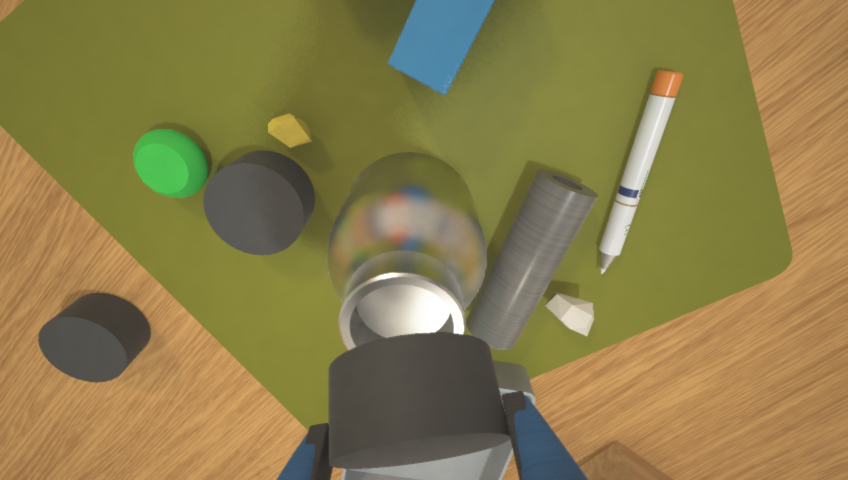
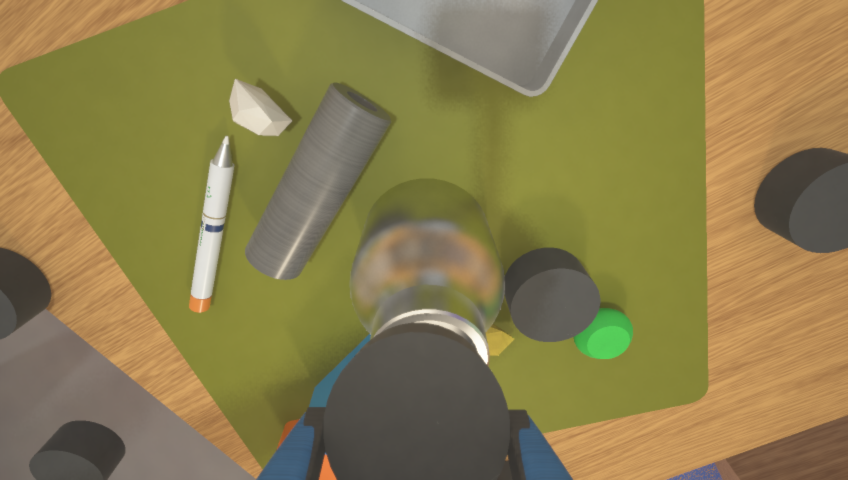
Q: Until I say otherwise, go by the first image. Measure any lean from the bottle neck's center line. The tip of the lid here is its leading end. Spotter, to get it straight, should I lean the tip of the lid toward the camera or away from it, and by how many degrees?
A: Away from the camera, 30°
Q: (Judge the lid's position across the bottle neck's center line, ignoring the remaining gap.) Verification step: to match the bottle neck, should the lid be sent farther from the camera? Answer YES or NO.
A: YES
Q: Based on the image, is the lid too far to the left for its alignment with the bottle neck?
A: No
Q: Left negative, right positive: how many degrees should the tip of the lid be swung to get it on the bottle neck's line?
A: 9°
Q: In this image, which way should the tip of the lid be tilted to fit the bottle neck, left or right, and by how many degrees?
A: Right, 9 degrees
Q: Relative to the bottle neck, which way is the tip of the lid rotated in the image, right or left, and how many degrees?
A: Left, 9 degrees
